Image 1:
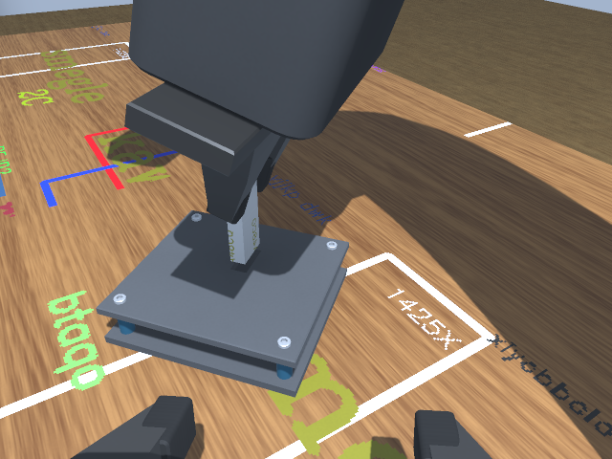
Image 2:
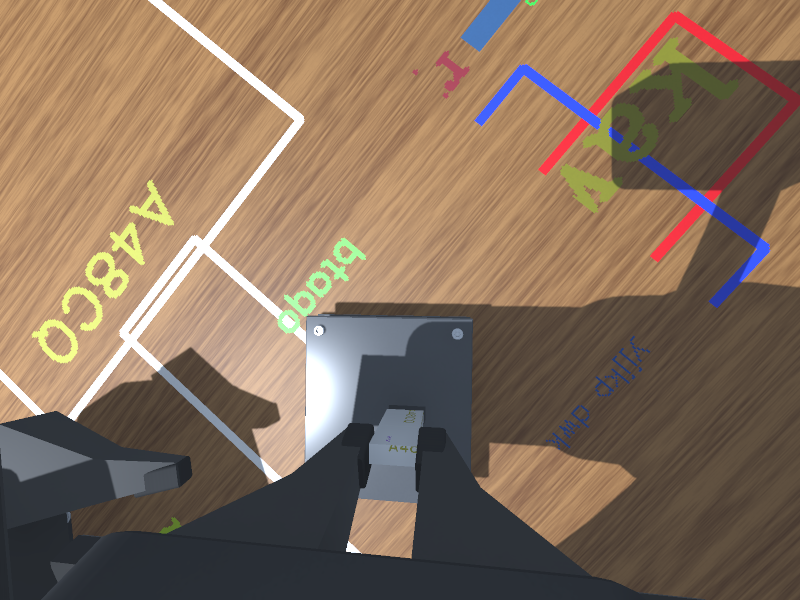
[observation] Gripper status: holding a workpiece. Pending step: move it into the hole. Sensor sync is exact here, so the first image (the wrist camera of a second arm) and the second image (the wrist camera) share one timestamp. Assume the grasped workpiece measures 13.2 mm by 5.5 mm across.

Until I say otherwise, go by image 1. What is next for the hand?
It's lined up and straight, so push it straight in.
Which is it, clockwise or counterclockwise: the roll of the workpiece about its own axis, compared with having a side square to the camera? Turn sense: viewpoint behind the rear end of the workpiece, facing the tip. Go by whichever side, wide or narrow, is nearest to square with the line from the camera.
clockwise
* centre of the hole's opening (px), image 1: (246, 259)
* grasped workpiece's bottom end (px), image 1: (245, 252)
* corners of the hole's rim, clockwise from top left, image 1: (246, 247), (261, 250), (246, 272), (230, 269)
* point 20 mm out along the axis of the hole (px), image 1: (243, 213)
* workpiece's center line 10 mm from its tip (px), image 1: (243, 229)
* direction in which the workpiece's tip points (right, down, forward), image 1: [-0.02, 0.82, 0.57]
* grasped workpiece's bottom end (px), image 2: (405, 417)
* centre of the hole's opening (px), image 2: (406, 414)
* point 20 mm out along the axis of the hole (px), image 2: (399, 434)
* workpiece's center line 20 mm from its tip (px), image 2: (398, 438)
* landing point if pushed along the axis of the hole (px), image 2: (406, 414)
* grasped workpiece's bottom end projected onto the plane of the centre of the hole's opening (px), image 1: (246, 259)
